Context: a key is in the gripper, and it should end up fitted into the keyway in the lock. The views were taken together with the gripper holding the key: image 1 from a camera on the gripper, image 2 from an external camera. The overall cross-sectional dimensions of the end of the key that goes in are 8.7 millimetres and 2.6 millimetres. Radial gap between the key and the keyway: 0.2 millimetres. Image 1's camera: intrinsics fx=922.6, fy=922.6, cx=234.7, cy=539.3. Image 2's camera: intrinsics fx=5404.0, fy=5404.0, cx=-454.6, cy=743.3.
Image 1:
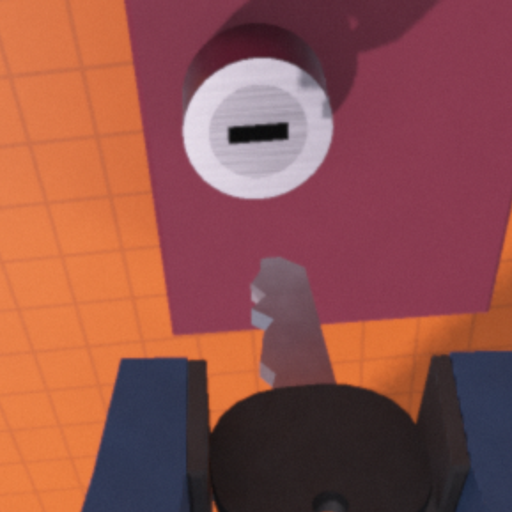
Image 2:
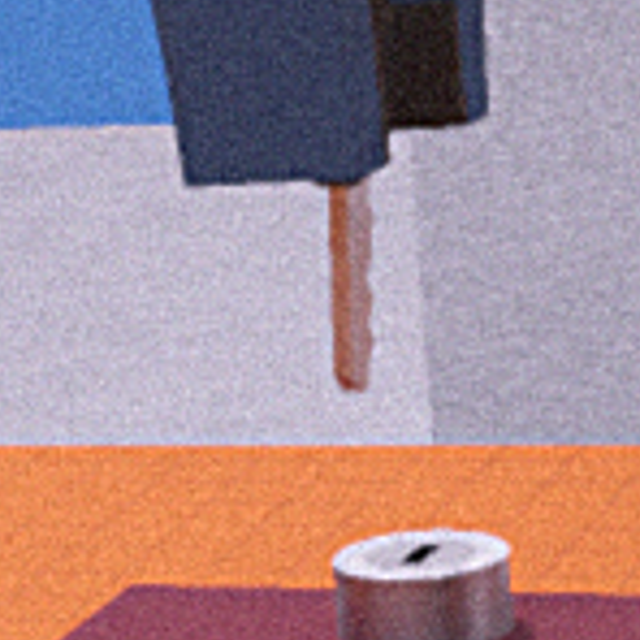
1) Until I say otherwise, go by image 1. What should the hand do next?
Tilt the key's rear end 4 deg left and 4 deg away from the camera, pivoting on its tip. Turn it 2 deg counterclockwise, as seen from its rear end. Move the key 6.8 mm towards the camera. Then guide it straight in.

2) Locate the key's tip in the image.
[270, 265]

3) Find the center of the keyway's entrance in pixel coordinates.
[258, 133]

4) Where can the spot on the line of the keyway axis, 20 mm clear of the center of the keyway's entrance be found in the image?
[267, 215]

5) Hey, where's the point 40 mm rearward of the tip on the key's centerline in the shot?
[318, 469]

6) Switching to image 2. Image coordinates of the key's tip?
[356, 388]

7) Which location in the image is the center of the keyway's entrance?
[420, 554]

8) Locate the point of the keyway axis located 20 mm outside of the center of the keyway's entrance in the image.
[408, 402]

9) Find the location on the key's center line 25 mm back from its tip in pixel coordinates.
[350, 199]

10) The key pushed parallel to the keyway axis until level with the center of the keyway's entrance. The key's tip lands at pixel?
[368, 554]

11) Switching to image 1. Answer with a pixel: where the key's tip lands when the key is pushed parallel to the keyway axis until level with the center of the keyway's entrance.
[260, 174]
